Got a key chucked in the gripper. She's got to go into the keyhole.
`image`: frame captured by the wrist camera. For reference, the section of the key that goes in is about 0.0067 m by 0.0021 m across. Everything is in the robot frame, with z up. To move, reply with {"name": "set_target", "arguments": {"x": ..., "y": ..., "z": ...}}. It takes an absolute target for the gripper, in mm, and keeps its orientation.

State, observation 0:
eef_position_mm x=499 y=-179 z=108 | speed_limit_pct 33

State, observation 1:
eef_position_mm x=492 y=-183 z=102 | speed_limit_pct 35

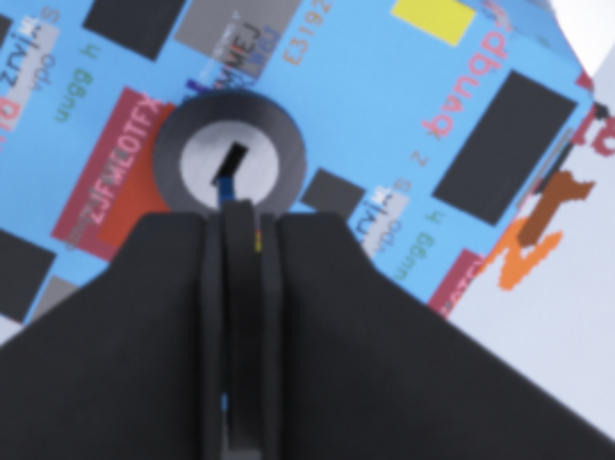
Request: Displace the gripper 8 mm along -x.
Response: {"name": "set_target", "arguments": {"x": 484, "y": -183, "z": 102}}
